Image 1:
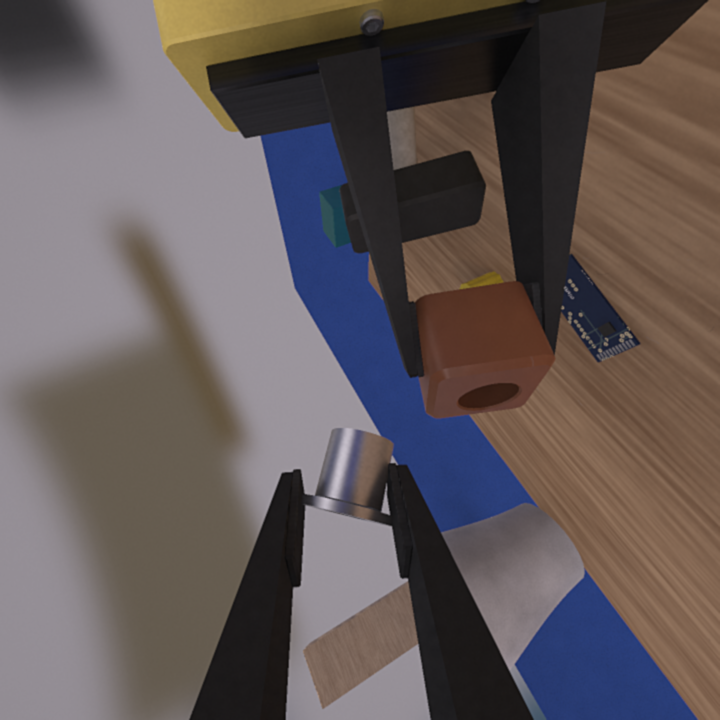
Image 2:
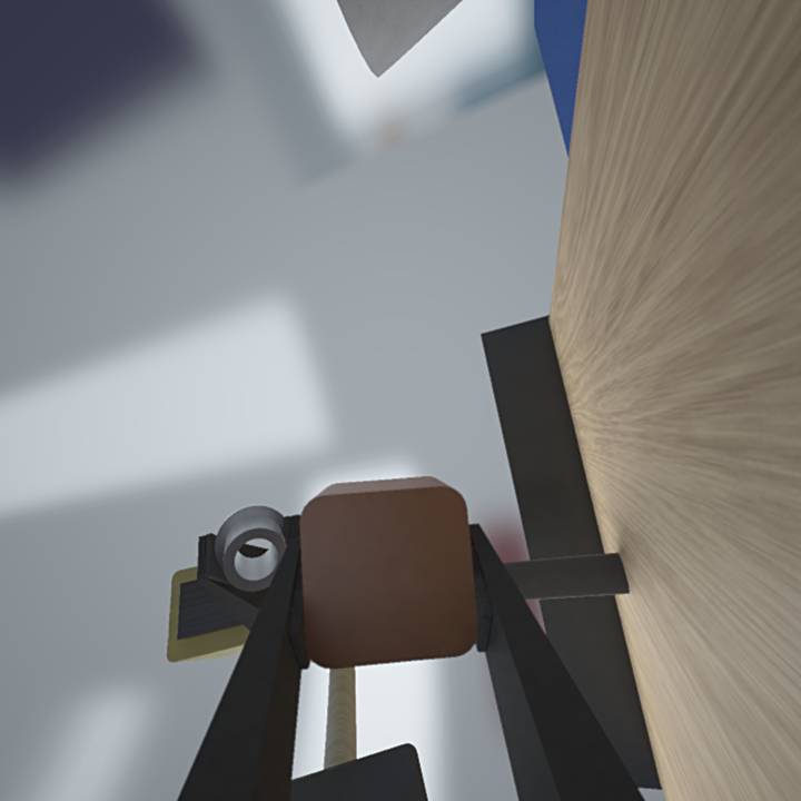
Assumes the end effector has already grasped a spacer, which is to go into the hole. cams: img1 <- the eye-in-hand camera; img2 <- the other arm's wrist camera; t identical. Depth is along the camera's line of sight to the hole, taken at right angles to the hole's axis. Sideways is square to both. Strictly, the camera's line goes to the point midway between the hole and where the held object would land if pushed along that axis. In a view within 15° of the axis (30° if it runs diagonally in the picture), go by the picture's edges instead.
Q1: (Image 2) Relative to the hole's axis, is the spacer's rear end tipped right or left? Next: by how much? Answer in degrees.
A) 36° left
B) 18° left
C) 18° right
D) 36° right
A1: B

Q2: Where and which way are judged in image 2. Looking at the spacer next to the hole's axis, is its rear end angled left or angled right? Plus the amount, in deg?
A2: left, 18°
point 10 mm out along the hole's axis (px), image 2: x=389, y=522

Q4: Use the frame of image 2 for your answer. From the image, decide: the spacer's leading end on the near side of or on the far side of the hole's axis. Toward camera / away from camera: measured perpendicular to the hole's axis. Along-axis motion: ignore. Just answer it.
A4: far side
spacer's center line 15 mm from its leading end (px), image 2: x=254, y=542
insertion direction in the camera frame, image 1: [-0.09, -0.86, 0.51]
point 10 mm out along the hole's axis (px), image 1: x=500, y=434
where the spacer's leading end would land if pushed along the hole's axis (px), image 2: x=244, y=570
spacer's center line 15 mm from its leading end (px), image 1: x=347, y=504
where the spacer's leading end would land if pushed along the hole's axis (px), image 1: x=359, y=406
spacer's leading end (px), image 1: x=362, y=438
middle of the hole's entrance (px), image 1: x=488, y=397
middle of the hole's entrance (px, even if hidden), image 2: x=391, y=531
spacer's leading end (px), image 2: x=256, y=559

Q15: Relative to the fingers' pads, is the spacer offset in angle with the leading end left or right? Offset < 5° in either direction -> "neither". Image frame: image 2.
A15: right

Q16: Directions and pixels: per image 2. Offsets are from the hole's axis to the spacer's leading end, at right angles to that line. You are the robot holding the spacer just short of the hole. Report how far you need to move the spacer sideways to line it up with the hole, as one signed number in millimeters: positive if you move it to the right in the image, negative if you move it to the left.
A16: +24 mm

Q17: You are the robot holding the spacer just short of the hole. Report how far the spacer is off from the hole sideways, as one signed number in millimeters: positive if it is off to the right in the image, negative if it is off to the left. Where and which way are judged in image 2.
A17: -24 mm
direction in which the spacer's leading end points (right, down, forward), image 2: [0.36, -0.05, -0.93]

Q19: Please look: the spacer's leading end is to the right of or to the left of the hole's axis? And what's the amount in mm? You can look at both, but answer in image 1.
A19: left, 32 mm

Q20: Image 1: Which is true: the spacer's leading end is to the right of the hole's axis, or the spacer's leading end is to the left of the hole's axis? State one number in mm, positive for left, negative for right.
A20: +32
